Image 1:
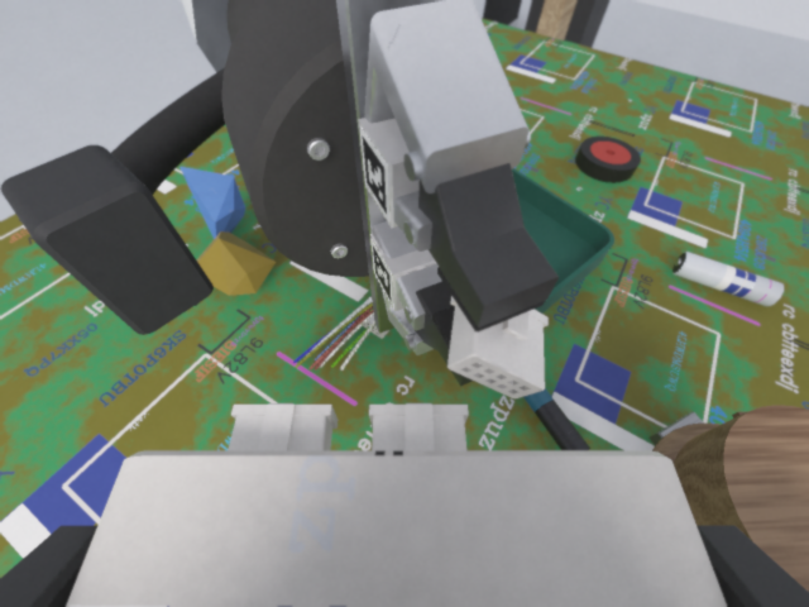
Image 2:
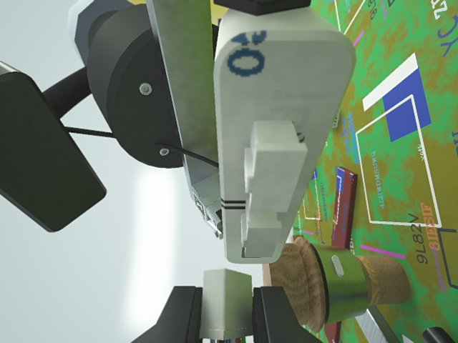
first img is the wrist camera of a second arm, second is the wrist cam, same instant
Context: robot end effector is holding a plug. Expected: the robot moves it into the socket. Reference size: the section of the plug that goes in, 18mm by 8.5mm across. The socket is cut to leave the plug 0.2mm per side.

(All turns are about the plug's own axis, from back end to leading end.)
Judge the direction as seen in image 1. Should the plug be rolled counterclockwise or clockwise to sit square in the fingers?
Counterclockwise
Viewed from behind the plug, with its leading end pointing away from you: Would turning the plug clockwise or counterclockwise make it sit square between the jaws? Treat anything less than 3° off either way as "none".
Clockwise
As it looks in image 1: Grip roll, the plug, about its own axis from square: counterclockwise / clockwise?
Clockwise
